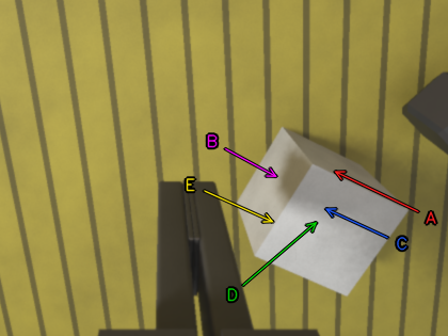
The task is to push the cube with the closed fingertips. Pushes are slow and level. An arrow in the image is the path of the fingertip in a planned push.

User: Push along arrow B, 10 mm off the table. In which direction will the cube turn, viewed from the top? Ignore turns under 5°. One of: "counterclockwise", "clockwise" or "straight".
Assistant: straight
